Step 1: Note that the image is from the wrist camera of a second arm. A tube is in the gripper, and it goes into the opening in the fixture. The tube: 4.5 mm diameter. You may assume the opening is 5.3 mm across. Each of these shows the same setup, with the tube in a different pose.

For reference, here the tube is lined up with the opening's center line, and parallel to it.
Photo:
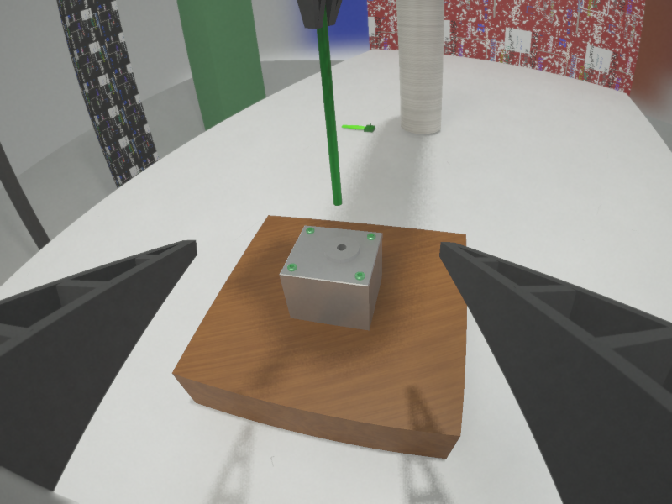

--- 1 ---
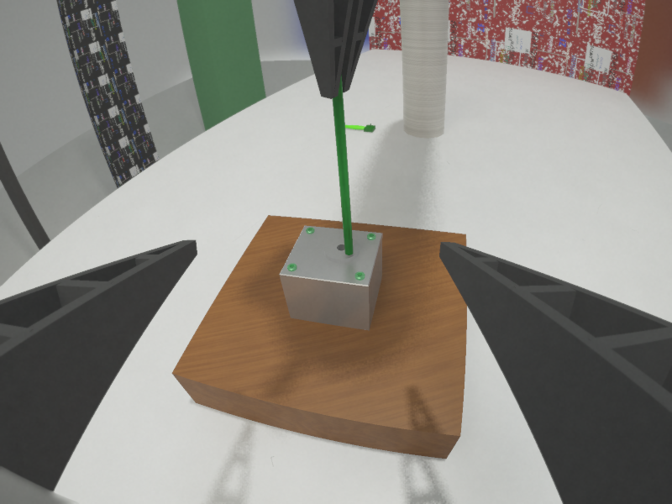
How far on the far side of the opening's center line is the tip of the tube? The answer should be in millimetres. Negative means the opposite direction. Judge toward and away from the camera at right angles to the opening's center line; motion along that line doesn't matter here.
-5.5
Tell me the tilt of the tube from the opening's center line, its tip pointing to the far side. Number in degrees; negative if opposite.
0
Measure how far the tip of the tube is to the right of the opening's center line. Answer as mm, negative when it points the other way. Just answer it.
+3.8
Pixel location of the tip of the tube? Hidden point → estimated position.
(349, 252)
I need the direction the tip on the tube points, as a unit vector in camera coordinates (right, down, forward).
[0.07, 0.74, 0.67]

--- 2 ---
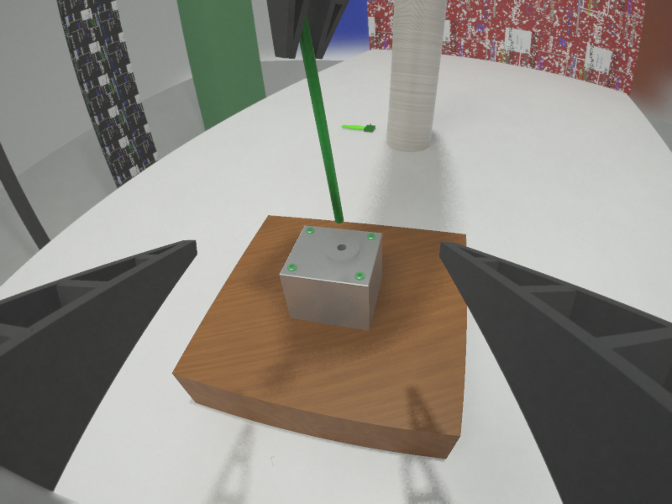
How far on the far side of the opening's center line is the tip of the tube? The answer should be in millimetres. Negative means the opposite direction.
-2.3
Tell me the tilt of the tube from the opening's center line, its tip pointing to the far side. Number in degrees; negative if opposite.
+9
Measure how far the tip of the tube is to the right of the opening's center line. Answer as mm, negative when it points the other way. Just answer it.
+0.1
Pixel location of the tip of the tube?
(339, 220)
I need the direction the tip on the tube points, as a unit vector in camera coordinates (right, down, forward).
[0.13, 0.62, 0.77]

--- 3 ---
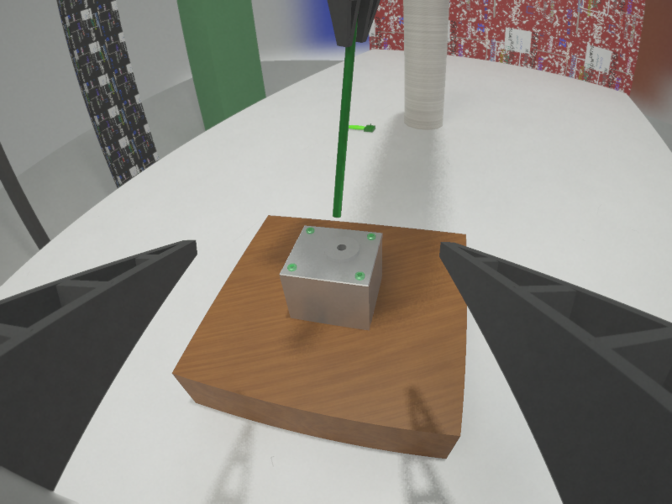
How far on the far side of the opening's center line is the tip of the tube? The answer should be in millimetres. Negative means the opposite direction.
+0.9
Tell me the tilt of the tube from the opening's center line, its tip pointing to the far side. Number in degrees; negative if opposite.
-13
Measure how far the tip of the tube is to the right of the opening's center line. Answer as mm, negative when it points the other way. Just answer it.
-1.1
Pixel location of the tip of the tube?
(336, 216)
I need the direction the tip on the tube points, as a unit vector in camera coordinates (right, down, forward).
[-0.07, 0.88, 0.47]

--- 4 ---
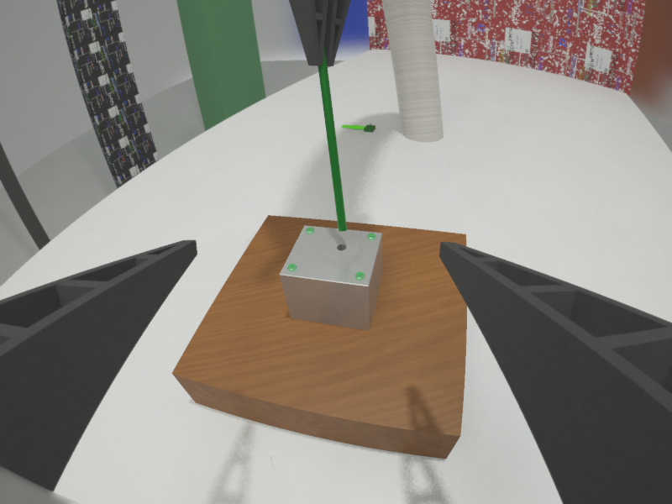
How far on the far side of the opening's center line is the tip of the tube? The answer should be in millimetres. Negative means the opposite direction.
+0.9
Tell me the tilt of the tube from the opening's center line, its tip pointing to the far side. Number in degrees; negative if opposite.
-20
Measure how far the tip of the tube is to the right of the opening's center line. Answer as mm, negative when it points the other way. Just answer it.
+1.4
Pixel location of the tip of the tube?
(342, 230)
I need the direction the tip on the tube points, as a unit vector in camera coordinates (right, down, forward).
[0.12, 0.92, 0.37]

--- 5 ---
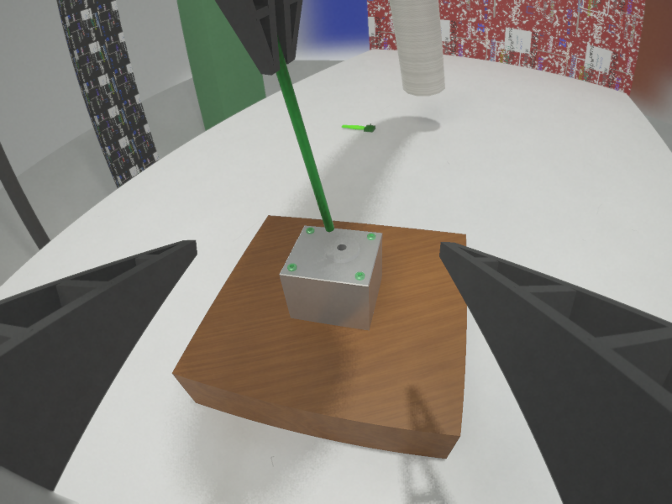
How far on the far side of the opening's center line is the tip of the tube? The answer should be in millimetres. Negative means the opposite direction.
-7.6
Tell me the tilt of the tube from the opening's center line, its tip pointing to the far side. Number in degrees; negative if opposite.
+8
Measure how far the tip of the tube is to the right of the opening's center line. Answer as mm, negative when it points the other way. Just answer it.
-5.1
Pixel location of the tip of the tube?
(330, 228)
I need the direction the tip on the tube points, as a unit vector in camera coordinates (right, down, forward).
[0.19, 0.62, 0.76]

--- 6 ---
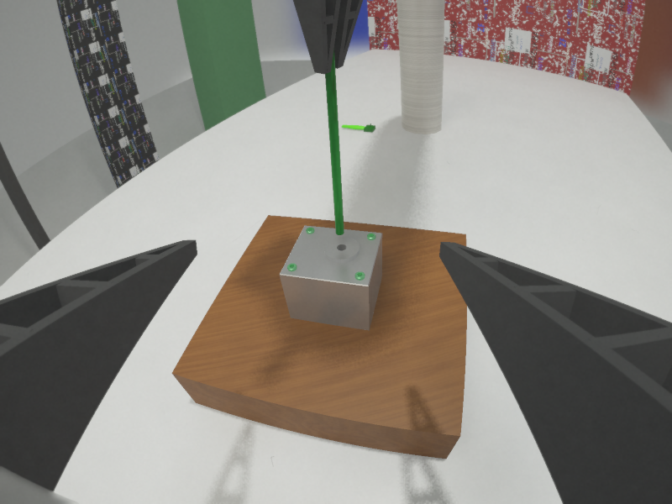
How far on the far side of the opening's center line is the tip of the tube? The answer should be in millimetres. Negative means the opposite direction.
+1.7
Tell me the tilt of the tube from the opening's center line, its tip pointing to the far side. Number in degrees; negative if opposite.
-2
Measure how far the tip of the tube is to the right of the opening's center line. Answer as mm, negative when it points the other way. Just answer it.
-0.2
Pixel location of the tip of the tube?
(339, 232)
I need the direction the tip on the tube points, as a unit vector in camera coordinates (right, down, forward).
[0.05, 0.77, 0.64]

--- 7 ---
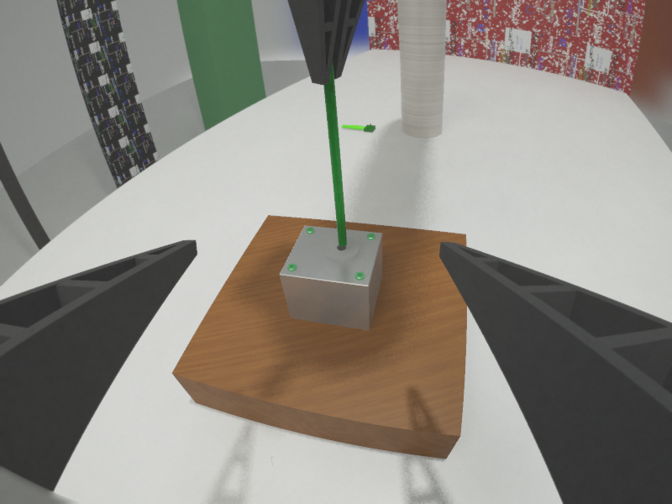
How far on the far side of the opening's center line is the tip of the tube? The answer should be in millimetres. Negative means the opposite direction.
-5.0
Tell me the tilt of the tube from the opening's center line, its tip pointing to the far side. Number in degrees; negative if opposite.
0
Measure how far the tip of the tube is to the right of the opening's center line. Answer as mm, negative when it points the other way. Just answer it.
+0.8
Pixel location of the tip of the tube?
(342, 243)
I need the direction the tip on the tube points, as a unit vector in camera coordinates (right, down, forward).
[0.07, 0.74, 0.67]
